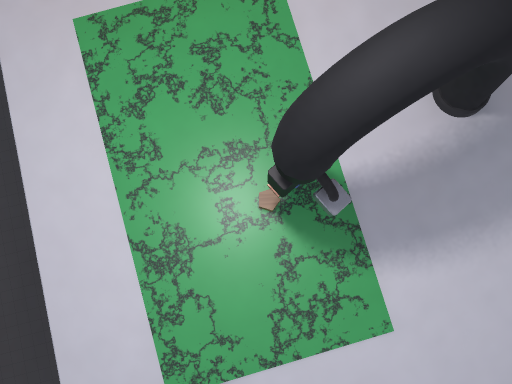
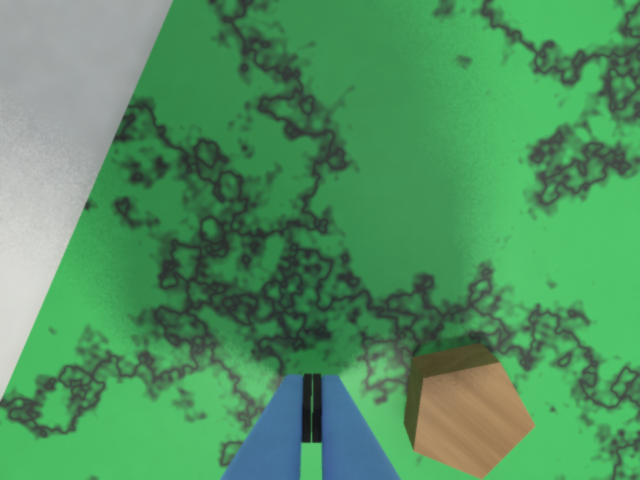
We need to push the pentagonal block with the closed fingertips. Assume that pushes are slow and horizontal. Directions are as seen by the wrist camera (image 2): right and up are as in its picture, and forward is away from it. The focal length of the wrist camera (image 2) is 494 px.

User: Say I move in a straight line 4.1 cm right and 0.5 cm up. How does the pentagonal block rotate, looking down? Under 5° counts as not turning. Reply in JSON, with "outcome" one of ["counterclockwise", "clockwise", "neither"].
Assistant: {"outcome": "clockwise"}
